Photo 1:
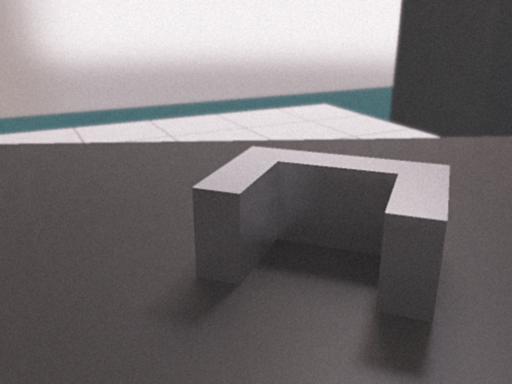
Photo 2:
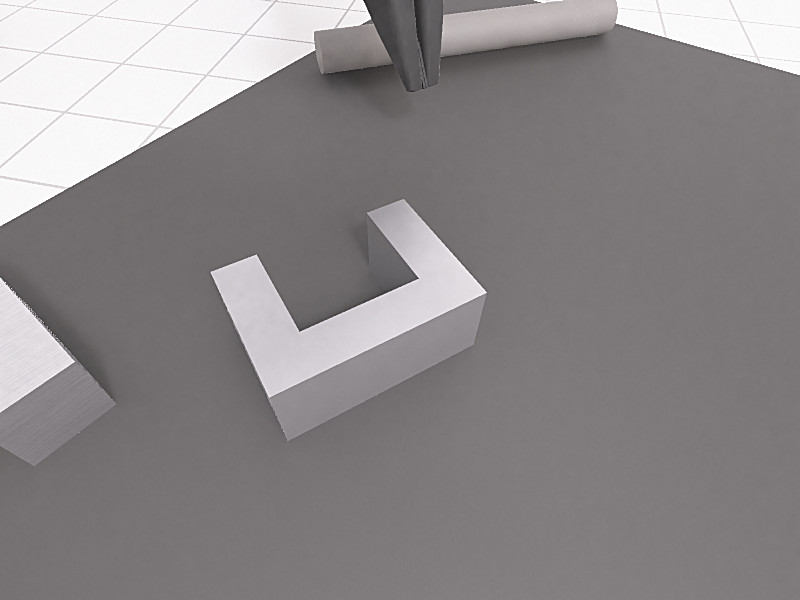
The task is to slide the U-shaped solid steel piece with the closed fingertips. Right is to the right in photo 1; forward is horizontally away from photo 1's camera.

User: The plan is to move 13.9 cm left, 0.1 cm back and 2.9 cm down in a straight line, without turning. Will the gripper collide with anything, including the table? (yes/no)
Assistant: yes
